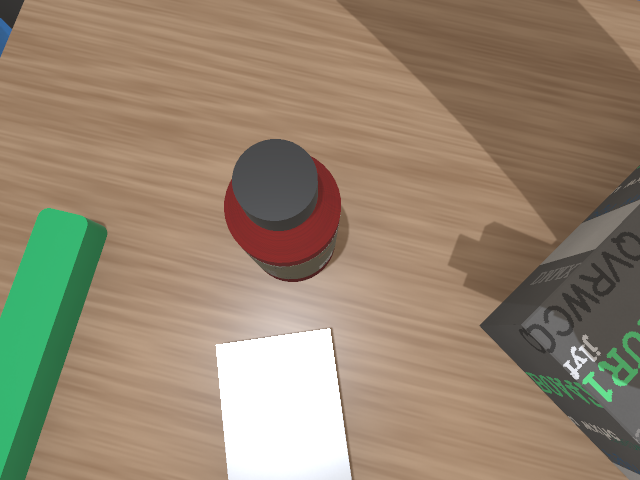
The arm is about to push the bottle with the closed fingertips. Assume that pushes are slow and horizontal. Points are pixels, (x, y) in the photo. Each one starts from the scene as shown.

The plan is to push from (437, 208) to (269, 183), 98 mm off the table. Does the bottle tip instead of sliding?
Yes.

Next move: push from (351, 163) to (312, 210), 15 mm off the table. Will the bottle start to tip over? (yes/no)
no

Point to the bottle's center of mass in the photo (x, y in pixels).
(287, 221)
